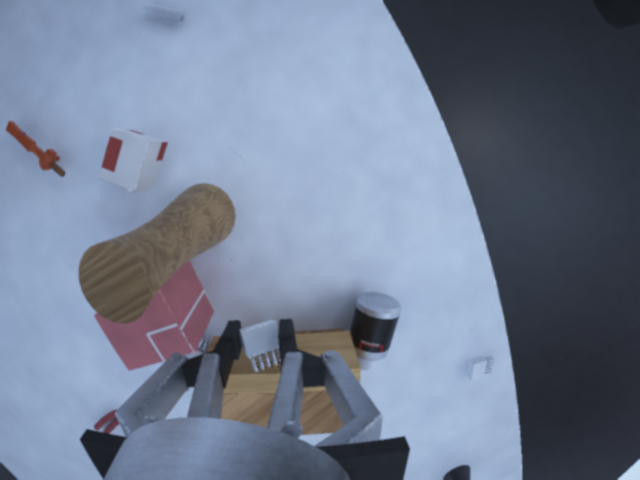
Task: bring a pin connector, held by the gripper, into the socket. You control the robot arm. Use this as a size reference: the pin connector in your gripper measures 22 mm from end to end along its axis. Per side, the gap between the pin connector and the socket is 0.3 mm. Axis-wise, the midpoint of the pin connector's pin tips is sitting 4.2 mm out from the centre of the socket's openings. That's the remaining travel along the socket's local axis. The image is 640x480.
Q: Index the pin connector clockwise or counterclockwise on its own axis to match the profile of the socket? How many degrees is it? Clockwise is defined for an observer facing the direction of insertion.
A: Clockwise, 24°

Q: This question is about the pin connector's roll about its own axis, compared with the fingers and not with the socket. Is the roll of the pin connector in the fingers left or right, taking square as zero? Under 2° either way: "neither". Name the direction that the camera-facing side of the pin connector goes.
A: Right

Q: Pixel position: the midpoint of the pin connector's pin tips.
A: (268, 366)

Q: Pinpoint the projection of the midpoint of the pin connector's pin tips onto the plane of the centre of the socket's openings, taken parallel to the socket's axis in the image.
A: (269, 372)

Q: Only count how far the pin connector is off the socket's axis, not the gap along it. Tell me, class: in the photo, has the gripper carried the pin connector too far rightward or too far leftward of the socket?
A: It has carried it too far leftward.

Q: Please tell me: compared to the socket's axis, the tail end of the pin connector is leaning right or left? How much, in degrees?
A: Left, 10°

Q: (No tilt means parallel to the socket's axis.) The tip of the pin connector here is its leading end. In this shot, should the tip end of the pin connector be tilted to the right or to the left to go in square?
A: It should be tilted to the left.

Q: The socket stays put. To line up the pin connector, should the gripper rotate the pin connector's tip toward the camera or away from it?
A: Rotate the tip 19° away from the camera.

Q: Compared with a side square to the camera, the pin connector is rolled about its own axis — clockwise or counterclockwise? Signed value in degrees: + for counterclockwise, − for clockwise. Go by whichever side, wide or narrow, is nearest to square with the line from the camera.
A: 12

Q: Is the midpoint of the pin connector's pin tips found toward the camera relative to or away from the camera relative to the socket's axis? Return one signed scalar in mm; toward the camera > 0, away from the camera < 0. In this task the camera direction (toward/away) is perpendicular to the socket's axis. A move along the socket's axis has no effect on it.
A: 6.9

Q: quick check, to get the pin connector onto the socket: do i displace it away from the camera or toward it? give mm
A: away from the camera, 6.9 mm

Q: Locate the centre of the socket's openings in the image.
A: (271, 364)
